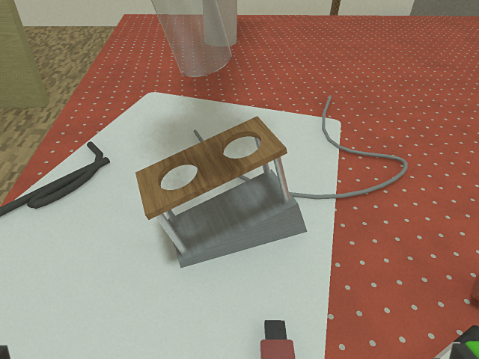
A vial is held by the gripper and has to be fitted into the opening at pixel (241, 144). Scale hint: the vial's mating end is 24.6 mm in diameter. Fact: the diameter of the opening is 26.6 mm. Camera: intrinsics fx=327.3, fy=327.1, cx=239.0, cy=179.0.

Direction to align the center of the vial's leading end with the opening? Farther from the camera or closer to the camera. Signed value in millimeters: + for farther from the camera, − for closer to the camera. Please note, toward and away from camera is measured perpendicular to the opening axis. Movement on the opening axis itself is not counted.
22.3
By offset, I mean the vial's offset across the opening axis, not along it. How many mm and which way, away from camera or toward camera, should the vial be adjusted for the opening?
22.3 mm away from the camera.
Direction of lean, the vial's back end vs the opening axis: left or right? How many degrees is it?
0°
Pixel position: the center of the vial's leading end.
(206, 64)
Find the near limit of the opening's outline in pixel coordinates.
(245, 156)
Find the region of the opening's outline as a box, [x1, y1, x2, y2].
[221, 131, 261, 158]
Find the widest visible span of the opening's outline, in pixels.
41 px
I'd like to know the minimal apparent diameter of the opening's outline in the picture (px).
25 px
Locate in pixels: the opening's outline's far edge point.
(237, 133)
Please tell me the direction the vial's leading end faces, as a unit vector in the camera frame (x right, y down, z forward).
[0.26, 0.69, 0.68]
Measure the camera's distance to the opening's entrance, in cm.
21.2 cm
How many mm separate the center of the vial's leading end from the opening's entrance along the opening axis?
66.6 mm
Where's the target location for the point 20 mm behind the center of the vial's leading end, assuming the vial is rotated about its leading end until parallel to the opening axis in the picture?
(190, 19)
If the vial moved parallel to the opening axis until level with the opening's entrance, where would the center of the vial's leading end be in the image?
(242, 167)
